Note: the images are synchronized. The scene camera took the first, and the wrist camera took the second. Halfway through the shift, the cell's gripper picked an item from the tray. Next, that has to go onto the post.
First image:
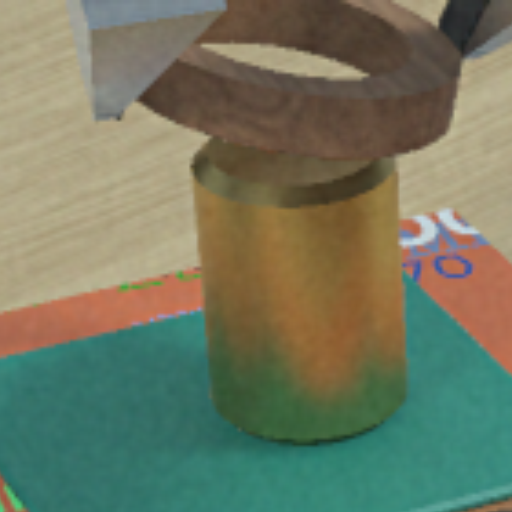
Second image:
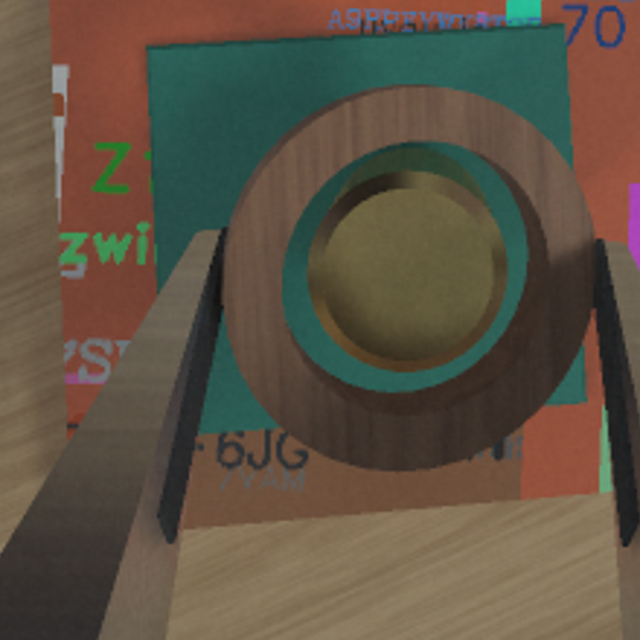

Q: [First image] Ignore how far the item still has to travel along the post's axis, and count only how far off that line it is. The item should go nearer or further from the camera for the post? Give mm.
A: Nearer, 2.6 mm.

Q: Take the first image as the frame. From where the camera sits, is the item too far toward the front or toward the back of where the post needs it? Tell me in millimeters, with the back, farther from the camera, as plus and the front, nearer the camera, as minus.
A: +2.6 mm

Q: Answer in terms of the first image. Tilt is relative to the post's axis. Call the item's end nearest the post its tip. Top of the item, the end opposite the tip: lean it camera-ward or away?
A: Camera-ward

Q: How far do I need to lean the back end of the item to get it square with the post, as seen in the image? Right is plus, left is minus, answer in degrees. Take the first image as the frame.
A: -12°

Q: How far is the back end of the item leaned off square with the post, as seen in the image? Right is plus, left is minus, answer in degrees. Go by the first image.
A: 12°
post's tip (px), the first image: [293, 146]
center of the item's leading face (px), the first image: [281, 90]
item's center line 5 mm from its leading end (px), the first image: [287, 51]
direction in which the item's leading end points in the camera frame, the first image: [-0.21, 0.83, 0.52]
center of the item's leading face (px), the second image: [406, 262]
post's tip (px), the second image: [407, 274]
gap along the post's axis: 6.4 mm
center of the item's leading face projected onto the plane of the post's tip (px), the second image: [407, 252]
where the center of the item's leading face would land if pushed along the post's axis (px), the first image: [284, 138]
